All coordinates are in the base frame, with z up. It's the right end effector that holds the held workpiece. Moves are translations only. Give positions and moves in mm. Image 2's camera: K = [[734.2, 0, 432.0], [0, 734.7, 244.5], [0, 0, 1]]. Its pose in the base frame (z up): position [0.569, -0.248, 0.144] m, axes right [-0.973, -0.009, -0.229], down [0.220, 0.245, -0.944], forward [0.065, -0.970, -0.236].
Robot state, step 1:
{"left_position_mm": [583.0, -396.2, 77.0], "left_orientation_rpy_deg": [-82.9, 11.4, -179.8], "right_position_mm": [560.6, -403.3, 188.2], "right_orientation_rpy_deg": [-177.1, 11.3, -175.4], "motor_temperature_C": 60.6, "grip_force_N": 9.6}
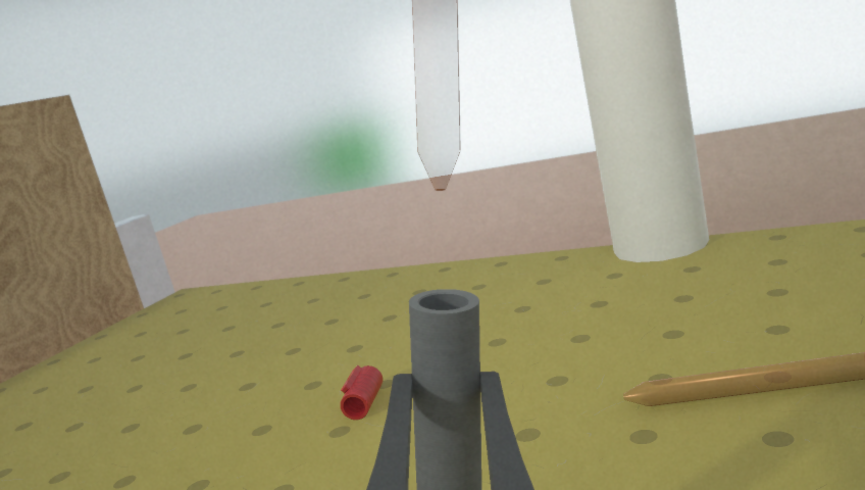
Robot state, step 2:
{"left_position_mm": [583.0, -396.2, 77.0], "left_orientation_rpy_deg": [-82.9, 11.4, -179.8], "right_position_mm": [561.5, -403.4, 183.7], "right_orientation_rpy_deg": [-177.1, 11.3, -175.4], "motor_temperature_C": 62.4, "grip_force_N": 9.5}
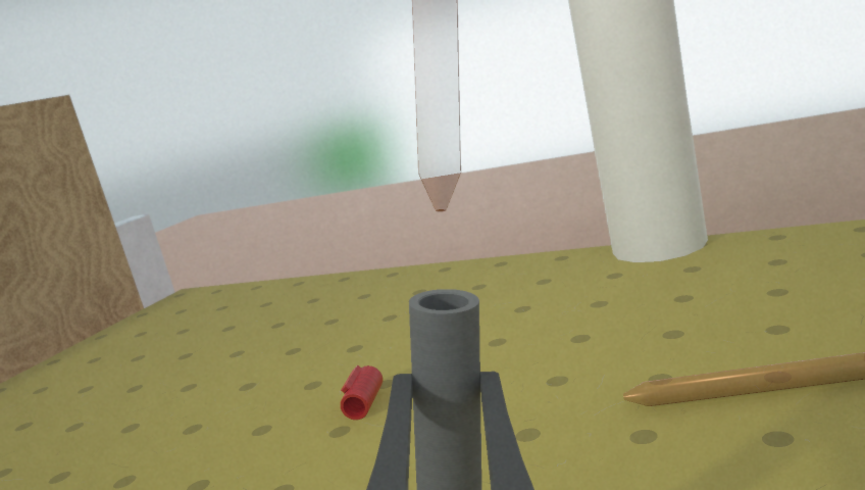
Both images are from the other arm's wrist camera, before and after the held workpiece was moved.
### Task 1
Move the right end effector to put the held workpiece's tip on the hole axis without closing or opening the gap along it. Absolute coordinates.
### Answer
[561.4, -394.8, 183.4]

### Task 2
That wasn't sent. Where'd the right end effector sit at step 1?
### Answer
[560.6, -403.3, 188.2]

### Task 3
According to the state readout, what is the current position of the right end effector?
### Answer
[561.5, -403.4, 183.7]
